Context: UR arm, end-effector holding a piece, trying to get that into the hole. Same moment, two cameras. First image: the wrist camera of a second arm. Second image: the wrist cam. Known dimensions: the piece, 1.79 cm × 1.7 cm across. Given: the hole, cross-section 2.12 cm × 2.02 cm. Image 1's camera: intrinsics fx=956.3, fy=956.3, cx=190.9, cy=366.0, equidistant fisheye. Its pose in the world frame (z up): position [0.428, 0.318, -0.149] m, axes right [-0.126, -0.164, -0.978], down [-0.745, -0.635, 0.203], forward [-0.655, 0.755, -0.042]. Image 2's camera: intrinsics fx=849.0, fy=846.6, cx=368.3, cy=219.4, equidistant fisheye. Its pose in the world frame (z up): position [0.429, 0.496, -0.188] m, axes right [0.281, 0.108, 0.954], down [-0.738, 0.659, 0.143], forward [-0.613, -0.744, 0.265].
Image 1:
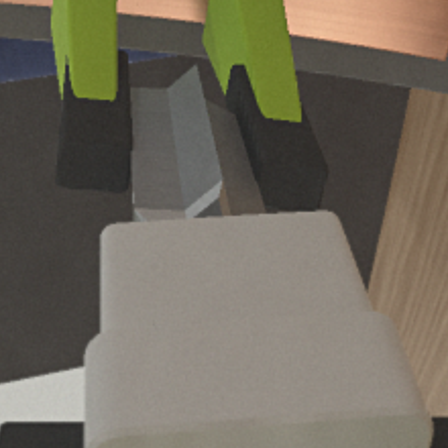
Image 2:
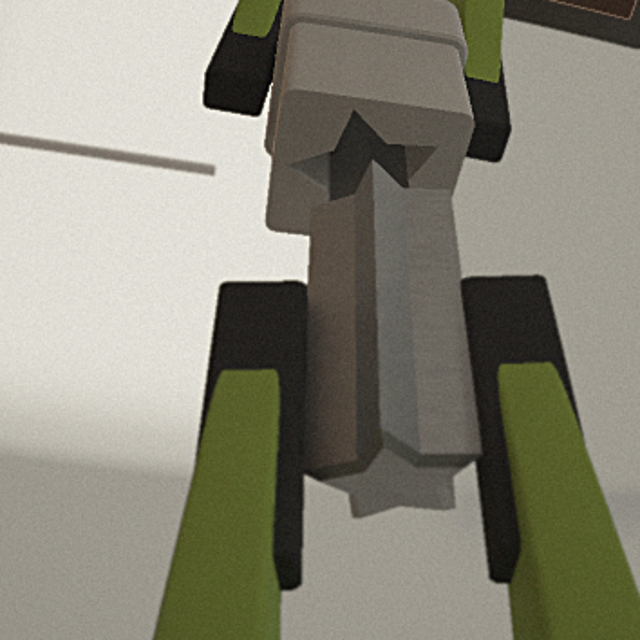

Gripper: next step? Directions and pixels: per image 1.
Tilt the piece's back end 2° closer to the camera, pivoting on its tip. Shift the piece 1.6 mm right and 2.1 mm farther from the camera. Then push it straight in.
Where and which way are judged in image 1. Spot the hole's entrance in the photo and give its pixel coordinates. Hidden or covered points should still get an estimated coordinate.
(221, 309)
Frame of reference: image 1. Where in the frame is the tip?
(198, 249)
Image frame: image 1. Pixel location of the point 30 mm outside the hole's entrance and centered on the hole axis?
(199, 179)
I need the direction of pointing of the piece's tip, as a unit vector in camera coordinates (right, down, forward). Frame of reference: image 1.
[0.08, 0.62, -0.78]
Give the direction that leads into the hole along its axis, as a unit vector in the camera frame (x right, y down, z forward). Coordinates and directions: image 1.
[0.08, 0.65, -0.76]
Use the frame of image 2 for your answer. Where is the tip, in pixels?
(383, 210)
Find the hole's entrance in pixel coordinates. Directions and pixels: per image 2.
(365, 175)
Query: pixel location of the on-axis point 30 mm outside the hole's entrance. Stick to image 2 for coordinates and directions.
(370, 336)
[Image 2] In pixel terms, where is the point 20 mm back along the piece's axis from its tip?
(388, 328)
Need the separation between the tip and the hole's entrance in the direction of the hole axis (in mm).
9.6
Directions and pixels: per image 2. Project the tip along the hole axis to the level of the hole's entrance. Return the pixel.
(380, 166)
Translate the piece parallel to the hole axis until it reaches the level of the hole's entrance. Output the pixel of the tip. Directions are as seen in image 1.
(205, 296)
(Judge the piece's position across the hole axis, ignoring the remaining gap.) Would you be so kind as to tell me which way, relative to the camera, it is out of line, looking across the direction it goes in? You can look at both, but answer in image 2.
Toward the camera
